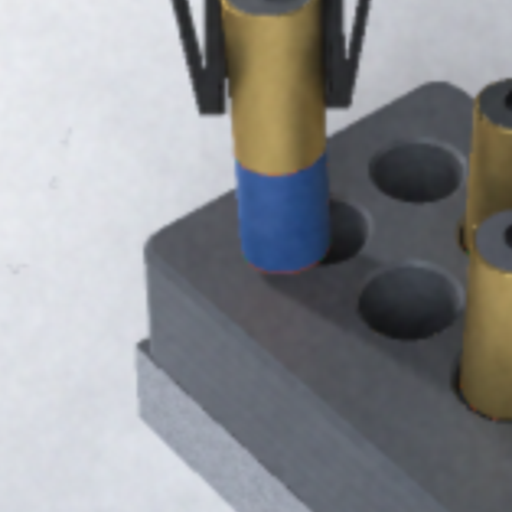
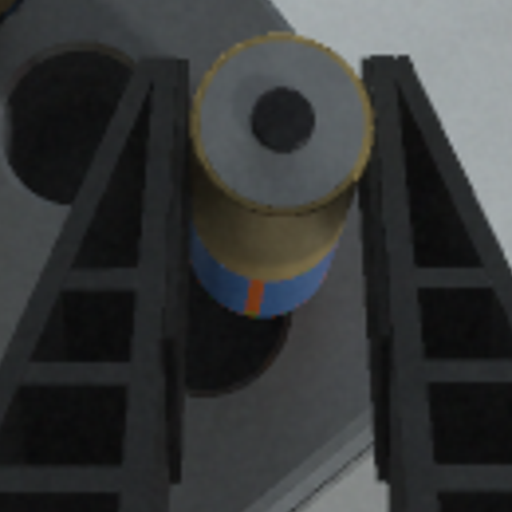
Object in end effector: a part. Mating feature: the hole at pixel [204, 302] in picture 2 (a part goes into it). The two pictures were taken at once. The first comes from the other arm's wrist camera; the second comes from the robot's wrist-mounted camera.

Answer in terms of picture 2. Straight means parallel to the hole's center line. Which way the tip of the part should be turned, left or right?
It should be turned to the right.
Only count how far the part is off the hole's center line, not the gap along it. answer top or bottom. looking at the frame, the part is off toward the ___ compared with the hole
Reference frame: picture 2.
top
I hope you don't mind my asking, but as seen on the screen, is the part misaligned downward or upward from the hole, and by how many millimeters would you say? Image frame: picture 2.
Upward, 5.4 mm
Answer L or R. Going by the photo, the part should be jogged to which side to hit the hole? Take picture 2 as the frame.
L
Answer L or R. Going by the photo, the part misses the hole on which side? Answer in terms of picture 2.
R
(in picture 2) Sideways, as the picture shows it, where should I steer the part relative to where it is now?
Further left
